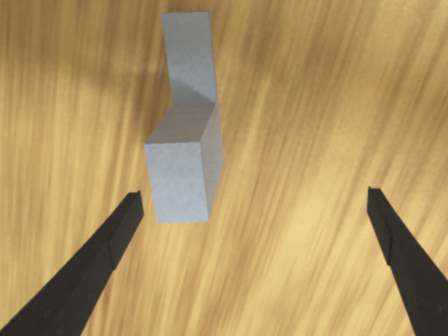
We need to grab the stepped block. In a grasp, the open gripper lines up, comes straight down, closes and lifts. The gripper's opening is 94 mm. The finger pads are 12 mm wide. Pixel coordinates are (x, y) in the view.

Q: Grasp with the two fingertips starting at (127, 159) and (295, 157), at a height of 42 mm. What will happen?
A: It's held firmly, and lifts cleanly.
